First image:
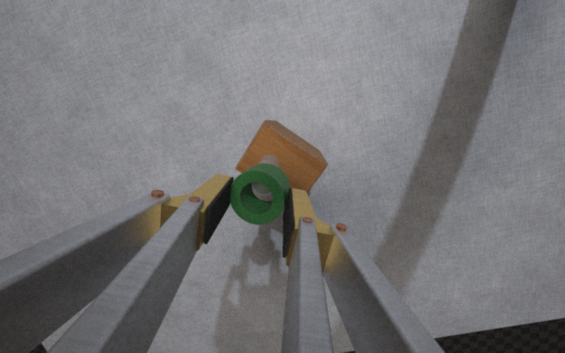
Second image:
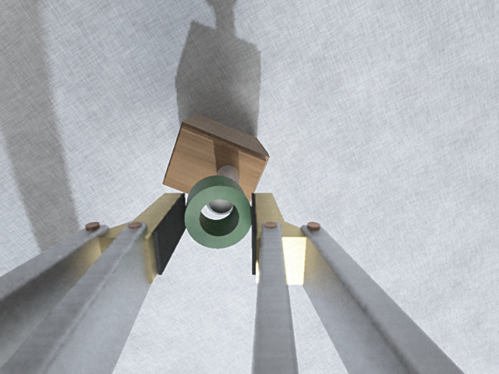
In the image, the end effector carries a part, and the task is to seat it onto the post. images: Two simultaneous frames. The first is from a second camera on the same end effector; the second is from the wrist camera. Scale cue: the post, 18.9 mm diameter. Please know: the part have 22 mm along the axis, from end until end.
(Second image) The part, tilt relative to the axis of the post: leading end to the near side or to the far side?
far side
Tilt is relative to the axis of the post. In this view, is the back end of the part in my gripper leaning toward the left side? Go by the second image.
No
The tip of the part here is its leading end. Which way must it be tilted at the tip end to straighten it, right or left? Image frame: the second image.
right
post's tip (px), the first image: [263, 184]
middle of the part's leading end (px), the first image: [265, 187]
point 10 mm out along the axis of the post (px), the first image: [262, 189]
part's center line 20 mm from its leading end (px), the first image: [257, 197]
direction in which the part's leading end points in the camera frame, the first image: [0.18, -0.26, 0.95]
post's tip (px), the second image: [220, 201]
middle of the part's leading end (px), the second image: [216, 203]
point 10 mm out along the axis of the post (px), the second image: [218, 208]
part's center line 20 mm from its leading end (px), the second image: [219, 216]
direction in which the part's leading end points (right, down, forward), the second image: [-0.18, -0.28, 0.94]
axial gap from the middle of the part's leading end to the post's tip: 4.2 mm
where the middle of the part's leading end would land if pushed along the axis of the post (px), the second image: [217, 201]
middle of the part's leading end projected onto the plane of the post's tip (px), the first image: [266, 185]
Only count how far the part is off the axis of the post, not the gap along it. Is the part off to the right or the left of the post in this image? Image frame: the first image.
The right
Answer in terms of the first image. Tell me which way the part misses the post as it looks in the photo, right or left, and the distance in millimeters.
Right, 1.9 millimeters
